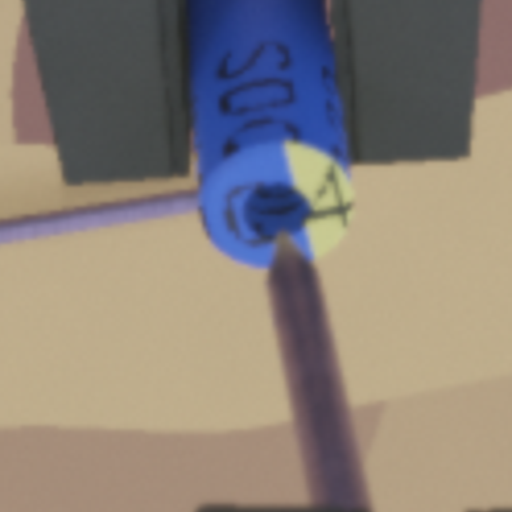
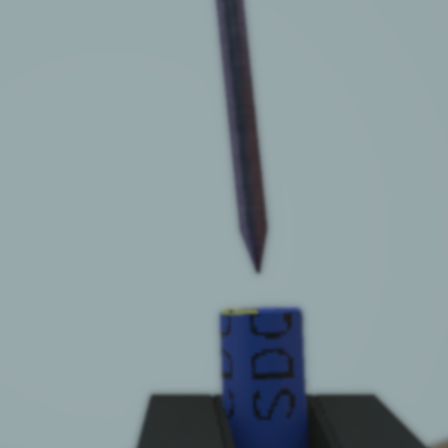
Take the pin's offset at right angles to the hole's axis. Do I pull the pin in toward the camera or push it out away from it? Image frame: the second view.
Push it out away from the camera, 1.0 mm.
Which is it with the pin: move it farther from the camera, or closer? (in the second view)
Move it farther from the camera, 1.0 mm.
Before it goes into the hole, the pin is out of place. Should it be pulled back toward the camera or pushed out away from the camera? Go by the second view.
Pushed out
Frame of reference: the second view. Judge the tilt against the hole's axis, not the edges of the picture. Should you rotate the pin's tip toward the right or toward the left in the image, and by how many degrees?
Toward the left, 3.7°
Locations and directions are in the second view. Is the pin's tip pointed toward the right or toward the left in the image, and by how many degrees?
Toward the right, 3.7°
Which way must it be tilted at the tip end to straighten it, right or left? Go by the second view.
left
